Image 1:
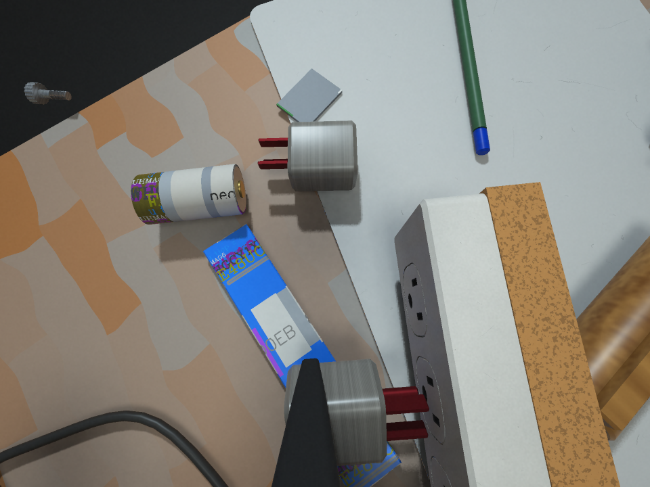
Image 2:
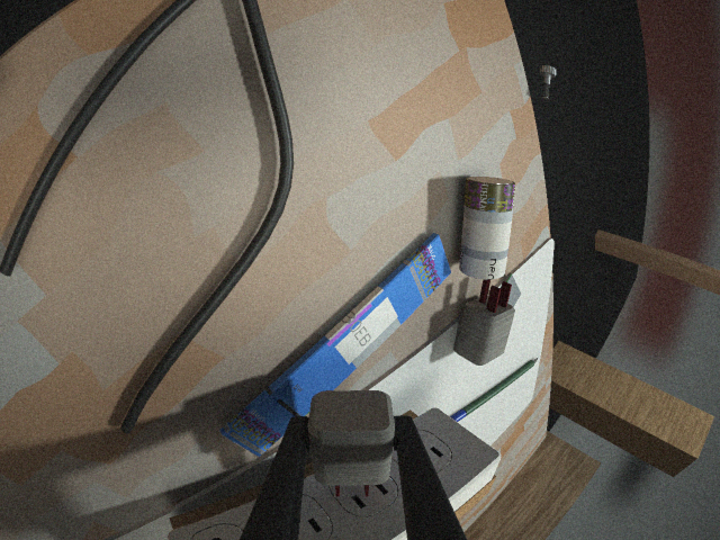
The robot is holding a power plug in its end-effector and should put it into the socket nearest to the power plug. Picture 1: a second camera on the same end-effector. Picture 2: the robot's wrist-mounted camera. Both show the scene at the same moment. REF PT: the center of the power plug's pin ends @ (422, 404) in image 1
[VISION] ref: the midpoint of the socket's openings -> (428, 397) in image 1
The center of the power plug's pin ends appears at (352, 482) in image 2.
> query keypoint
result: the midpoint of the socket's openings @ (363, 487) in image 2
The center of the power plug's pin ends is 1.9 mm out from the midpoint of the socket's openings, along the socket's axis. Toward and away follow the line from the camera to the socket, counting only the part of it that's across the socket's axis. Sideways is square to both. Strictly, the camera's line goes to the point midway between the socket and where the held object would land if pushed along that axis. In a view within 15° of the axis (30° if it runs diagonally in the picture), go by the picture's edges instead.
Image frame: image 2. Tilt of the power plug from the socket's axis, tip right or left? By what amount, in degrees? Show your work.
Tip at (352, 482)
30 mm back along its center line: (351, 443)
If it were straight, that would be at (350, 443)
The difference has a component of 0.8 px right
At about 2.5 px/mm, that's 0.8 / 2.5 = 0.3 mm
Its back end leans asin(0.3 / 30) = 1° that way, so its tip points left
Final answer: left, 1°
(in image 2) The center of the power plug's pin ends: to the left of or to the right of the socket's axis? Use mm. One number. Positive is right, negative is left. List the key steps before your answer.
Tip at (352, 482), socket at (363, 487)
Gap along the axis ≈ 1.9 mm
Pushed straight in, it lands at (352, 484)
Its miss has a component of 11.4 px left
Scale that way ≈ 2.18 px/mm
Offset = 11.4 / 2.18 = 5.2 mm
Final answer: -5.2
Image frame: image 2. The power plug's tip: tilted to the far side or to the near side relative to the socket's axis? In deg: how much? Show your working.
If it were straight, the power plug would be seen about 33° from end-on
It's seen about 33° from end-on
Its back end leans 33 - 33 = 0°
Final answer: 0°
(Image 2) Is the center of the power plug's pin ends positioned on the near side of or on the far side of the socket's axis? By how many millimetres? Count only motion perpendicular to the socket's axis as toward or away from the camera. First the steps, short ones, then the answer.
Image 2: tip at (352, 482), socket at (363, 487)
Image 1: tip at (422, 404), socket at (428, 397)
Let g be the gap along the axis, d the offset away from image 2's camera, and s the offset to the right in image 2
s ≈ -5.2 mm
In image 2 it looks 2.3 mm out along the axis: 0.53 g + 0.85 d + 0.02 s = 2.3
In image 1 it looks 3.0 mm out along the axis: 0.97 g + 0.16 d - 0.17 s = 3.0
Solving: g = 1.9 mm, d = 1.6 mm
Final answer: far side, 1.6 mm
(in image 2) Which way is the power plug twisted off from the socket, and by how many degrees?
Clockwise, 34°
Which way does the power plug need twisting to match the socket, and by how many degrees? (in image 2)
Counterclockwise, 34°
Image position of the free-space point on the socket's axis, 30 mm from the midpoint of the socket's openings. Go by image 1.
(347, 404)
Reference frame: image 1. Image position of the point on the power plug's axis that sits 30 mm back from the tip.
(342, 410)
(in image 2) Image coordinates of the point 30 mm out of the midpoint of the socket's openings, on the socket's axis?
(363, 449)
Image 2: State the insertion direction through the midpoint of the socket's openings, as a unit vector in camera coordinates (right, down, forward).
[0.01, 0.93, 0.36]
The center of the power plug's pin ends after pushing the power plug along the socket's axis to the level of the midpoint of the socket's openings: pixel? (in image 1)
(427, 404)
